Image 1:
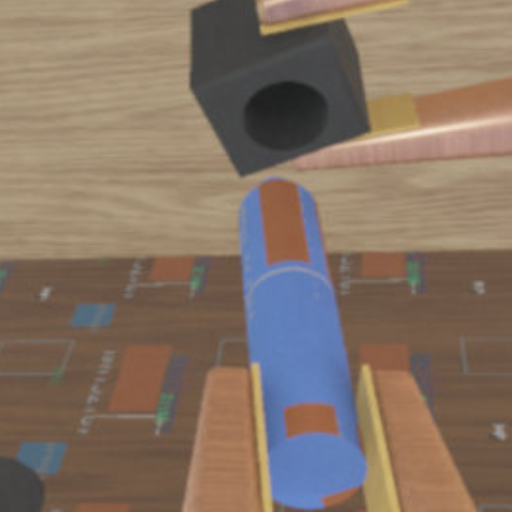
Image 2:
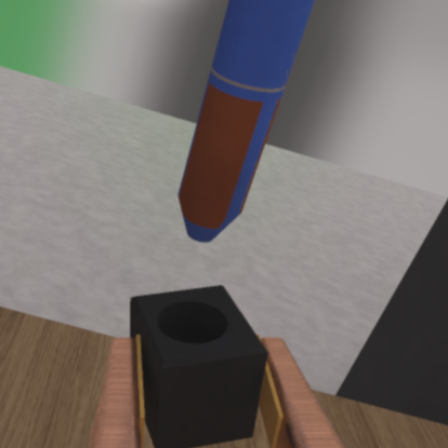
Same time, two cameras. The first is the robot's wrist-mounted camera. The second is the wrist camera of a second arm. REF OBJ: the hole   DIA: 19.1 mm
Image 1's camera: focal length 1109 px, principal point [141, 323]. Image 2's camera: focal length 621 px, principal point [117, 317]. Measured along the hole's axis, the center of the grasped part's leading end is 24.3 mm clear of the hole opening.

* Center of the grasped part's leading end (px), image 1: [274, 190]
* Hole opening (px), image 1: [285, 116]
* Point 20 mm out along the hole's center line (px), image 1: [290, 176]
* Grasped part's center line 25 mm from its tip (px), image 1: [283, 259]
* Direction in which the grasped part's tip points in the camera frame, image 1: [0.02, -0.61, 0.79]
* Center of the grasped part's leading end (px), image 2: [200, 235]
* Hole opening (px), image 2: [192, 321]
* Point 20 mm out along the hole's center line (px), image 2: [197, 256]
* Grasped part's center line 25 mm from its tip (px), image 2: [228, 140]
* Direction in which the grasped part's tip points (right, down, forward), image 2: [-0.17, 0.76, 0.62]
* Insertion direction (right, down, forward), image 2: [0.00, 0.81, 0.59]
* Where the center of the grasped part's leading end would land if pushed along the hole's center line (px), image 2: [193, 314]
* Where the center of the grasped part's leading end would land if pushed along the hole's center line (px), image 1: [269, 117]
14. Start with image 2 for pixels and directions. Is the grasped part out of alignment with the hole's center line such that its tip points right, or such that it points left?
Left
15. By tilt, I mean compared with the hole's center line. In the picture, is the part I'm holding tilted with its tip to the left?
Yes
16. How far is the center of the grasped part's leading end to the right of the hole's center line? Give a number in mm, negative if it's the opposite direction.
0.1
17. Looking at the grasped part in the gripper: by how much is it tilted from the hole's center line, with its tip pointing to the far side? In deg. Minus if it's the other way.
2
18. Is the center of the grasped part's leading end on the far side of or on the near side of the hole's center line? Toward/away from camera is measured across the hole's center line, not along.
Far side
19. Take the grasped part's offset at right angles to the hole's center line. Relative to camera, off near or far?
Far
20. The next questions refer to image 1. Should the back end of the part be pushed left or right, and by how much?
Left, 2°
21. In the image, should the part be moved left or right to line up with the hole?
Right
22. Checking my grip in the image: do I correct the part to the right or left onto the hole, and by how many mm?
Right, 3.4 mm
